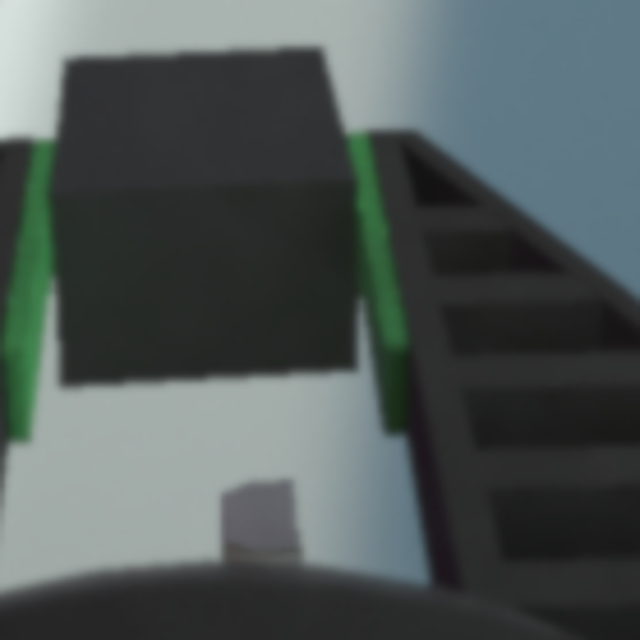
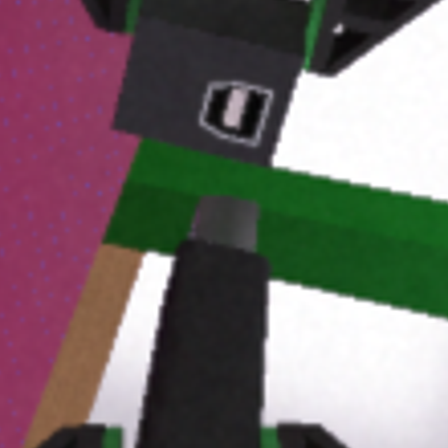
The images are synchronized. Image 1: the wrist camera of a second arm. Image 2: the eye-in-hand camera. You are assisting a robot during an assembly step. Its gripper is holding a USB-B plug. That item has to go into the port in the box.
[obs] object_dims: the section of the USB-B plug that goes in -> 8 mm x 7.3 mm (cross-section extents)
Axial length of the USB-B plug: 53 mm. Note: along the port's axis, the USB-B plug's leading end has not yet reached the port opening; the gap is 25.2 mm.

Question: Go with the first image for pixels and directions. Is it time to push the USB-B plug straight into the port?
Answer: Yes. It's lined up and straight, so push it straight in.
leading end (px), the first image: (260, 514)
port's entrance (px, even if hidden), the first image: (253, 280)
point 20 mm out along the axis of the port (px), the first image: (256, 467)
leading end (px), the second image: (223, 219)
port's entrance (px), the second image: (234, 111)
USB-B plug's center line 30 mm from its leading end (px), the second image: (201, 400)
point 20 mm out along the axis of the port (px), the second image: (224, 194)
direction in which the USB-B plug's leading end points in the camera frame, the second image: [0.09, -0.44, 0.90]
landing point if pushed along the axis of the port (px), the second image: (236, 111)
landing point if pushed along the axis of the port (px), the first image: (256, 280)
